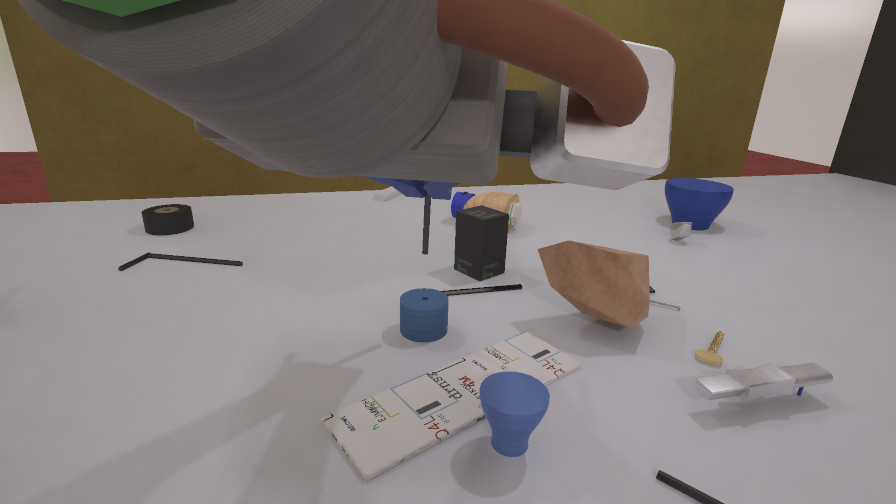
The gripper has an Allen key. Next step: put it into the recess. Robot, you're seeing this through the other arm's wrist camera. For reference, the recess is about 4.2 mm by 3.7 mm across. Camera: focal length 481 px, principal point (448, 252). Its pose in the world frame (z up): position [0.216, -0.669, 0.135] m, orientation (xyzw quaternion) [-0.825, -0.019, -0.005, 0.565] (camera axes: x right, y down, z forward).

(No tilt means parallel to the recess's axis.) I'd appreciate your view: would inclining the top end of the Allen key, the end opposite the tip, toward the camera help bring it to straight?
No
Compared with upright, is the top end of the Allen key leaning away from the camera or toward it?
toward
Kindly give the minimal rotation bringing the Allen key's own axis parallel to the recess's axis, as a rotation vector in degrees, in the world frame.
[-5, -2, 0]
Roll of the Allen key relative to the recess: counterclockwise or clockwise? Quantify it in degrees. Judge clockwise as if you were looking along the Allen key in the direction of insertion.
Unclear from this view: somewhere between 24° clockwise and 45° counterclockwise. A closer look or another angle would help.
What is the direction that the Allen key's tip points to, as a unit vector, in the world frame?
[-0.04, 0.09, -0.99]
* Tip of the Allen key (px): (425, 253)
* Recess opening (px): (424, 298)
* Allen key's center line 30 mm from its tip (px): (427, 199)
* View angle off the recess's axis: 63°
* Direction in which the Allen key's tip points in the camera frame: [-0.06, 0.89, 0.45]
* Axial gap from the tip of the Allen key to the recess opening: 0.0269 m
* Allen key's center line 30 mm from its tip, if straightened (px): (425, 198)
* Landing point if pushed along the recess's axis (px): (424, 299)
